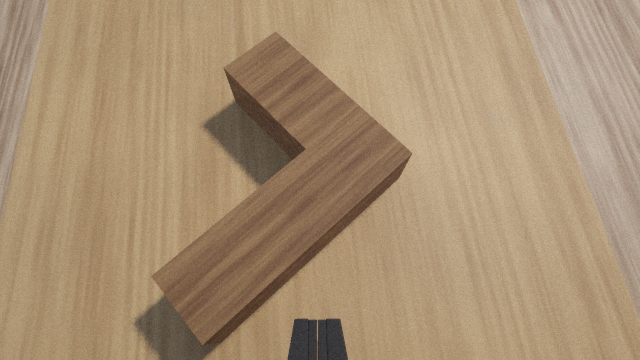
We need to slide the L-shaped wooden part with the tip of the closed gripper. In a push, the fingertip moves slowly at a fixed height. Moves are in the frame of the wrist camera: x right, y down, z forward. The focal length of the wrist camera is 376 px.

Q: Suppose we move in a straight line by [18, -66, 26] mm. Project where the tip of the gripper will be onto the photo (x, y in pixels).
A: [364, 146]

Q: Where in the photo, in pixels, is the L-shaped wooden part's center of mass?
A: [292, 176]

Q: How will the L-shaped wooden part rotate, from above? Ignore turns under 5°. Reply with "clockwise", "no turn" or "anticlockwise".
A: anticlockwise

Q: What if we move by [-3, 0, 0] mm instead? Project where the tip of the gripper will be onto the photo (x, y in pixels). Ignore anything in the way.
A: [309, 348]

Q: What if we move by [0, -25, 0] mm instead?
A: [317, 269]
